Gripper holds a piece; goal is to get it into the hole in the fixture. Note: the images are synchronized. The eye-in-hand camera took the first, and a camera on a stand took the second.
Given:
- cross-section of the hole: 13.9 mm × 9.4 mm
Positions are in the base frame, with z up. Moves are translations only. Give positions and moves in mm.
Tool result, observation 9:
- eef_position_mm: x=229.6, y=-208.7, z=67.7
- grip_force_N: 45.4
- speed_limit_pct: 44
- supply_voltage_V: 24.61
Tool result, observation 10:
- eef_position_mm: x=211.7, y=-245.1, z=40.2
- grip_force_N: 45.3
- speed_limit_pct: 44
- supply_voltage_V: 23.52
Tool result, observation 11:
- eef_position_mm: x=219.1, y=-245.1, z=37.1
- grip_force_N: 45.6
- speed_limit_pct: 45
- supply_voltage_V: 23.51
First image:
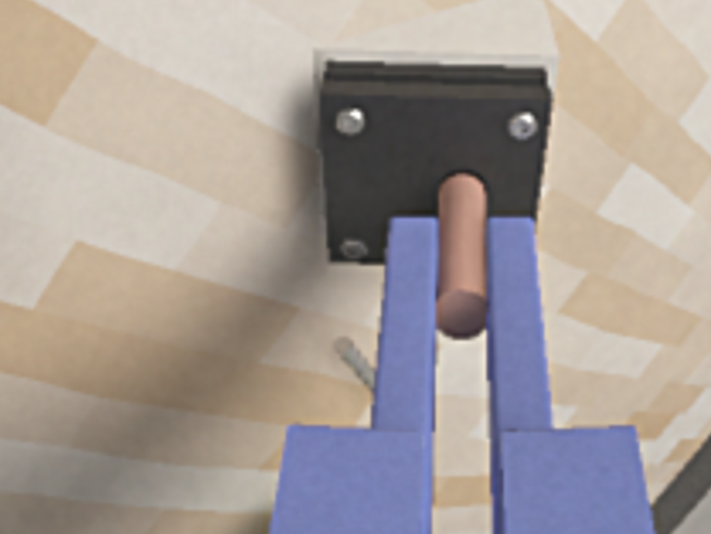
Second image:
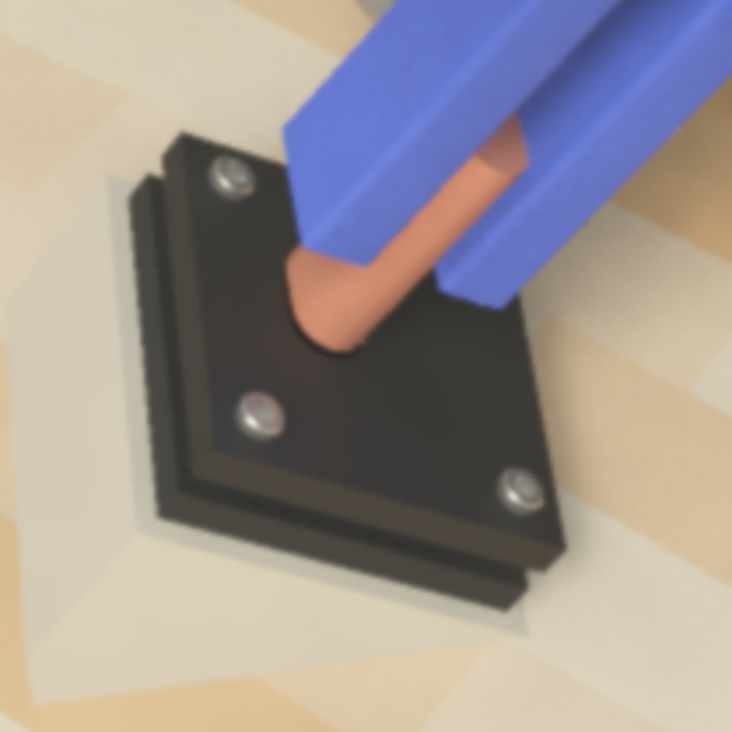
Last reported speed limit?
45%
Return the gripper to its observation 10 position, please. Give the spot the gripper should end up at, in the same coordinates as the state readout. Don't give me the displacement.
x=211.7, y=-245.1, z=40.2
